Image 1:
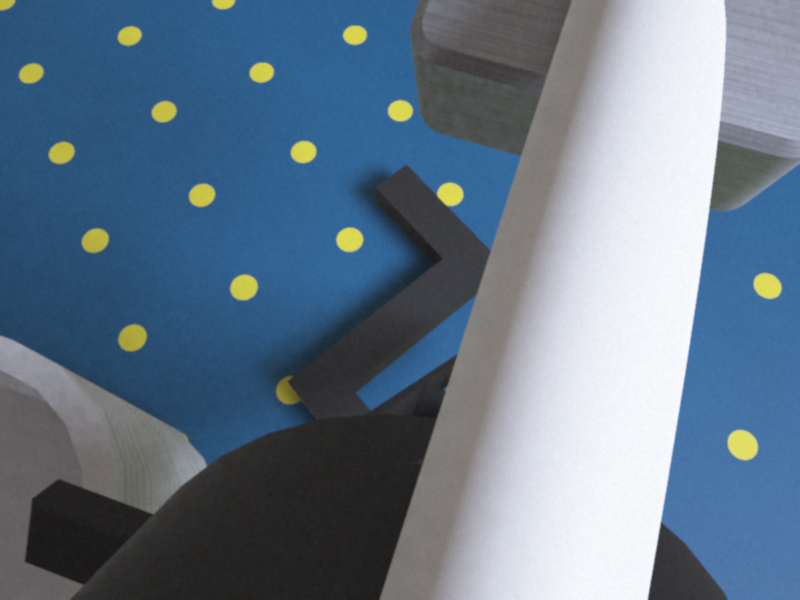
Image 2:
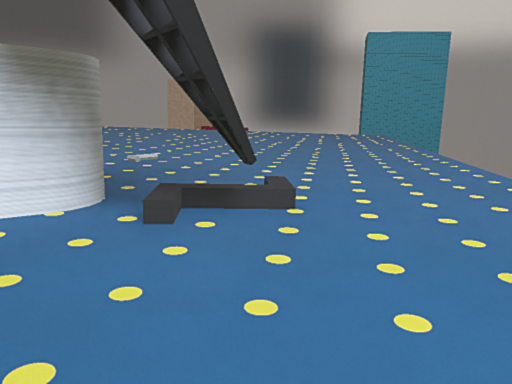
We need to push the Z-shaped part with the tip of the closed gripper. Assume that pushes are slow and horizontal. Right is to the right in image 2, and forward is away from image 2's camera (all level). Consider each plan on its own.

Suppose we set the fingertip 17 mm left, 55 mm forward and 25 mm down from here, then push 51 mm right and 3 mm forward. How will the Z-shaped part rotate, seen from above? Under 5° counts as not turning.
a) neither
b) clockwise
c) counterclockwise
b

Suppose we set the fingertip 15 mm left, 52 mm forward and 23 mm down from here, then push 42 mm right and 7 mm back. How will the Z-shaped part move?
It slides, and turns clockwise by about 10° (seen from above).

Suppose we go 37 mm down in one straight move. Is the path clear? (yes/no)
no

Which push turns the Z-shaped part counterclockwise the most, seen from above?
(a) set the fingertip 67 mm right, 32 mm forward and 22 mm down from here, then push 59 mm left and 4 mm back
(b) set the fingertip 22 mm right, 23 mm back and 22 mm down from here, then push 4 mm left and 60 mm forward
(b)

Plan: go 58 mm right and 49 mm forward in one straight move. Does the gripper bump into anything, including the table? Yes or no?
No

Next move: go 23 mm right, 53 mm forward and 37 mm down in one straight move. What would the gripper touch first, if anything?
The Z-shaped part
